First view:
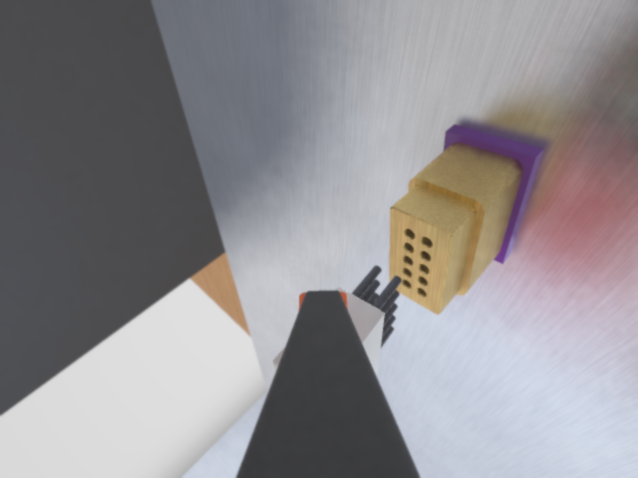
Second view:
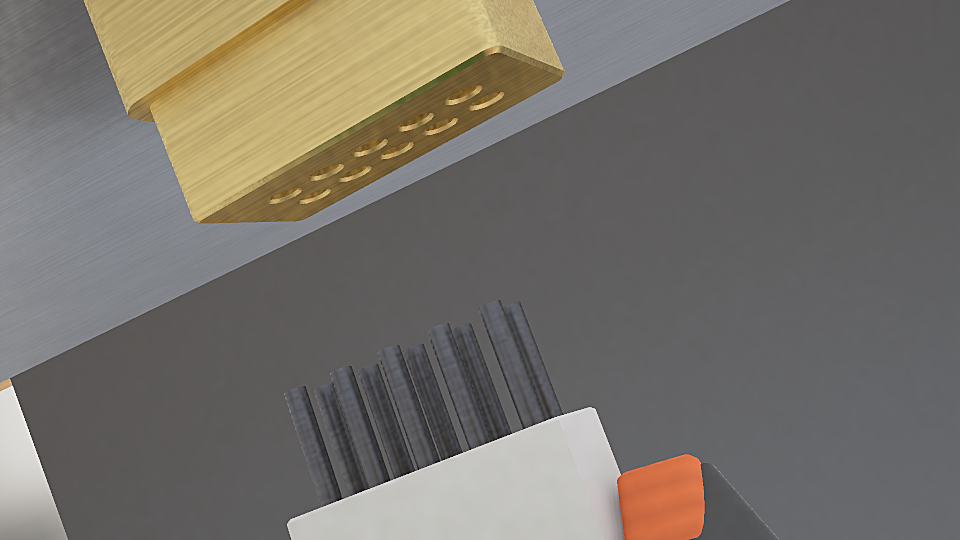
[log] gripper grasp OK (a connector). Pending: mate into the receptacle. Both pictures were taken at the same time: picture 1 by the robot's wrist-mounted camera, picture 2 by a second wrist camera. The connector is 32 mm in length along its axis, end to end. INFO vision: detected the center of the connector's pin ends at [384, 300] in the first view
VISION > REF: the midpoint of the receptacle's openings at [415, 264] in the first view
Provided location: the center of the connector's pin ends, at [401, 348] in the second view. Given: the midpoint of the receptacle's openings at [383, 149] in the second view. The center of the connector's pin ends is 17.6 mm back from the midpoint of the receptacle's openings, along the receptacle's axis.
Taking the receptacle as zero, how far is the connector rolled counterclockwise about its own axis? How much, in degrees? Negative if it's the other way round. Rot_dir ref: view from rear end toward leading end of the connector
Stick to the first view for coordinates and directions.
-4
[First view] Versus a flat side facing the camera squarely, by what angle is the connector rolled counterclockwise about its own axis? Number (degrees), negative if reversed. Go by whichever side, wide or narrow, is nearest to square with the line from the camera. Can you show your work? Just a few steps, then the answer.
Across its leading end, its midline runs from [372, 293] to [397, 307]
Square to the camera, that would run from [373, 291] to [396, 309]
So it's rolled about 17° counterclockwise
Answer: 17
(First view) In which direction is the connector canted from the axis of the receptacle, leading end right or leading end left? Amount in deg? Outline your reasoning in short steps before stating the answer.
Leading end at [384, 300]
10 mm back along its center line: [361, 330]
If it were straight, that would be at [358, 327]
The difference has a component of 3.9 px right
At about 4.51 px/mm, that's 3.9 / 4.51 = 0.9 mm
Its rear end leans asin(0.9 / 10) = 5° that way, so its leading end points left
Answer: 5 deg left
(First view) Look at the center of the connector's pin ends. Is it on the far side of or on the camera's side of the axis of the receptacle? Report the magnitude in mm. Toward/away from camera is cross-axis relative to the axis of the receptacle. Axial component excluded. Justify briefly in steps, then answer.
The first view: leading end at [384, 300], receptacle at [415, 264]
The second view: leading end at [401, 348], receptacle at [383, 149]
Let g be the gap along the axis, d the offset away from the first view's camera, and s the offset to the right in the first view
s ≈ 0.5 mm
In the first view it looks 11.2 mm out along the axis: 0.81 g + 0.58 d = 11.2
In the second view it looks -5.4 mm across the axis (right is positive): 1.0 d - 0.02 s = -5.4
Solving: g = 17.7 mm, d = -5.4 mm
Answer: 5.4 mm to the camera's side
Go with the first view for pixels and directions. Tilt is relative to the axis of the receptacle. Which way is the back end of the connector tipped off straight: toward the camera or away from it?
The back end is tipped toward the camera.
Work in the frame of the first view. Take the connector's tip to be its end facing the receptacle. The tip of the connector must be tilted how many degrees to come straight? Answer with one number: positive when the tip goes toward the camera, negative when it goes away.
+2°
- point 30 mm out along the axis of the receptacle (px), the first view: [344, 339]
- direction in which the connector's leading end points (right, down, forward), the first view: [0.61, -0.60, 0.52]
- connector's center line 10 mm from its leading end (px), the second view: [438, 454]
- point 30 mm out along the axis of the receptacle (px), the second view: [510, 454]
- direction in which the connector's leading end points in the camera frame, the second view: [-0.35, -0.92, 0.19]
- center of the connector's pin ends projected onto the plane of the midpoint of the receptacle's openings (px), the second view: [328, 170]
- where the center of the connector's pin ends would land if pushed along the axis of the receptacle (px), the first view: [425, 257]
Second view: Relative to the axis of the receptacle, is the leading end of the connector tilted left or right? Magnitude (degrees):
3 deg right
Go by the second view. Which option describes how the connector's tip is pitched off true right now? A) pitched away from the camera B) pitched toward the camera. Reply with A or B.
A
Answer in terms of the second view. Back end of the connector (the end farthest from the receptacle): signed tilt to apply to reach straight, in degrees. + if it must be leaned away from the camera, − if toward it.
5°
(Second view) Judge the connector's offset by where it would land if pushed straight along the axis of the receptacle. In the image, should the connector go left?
No
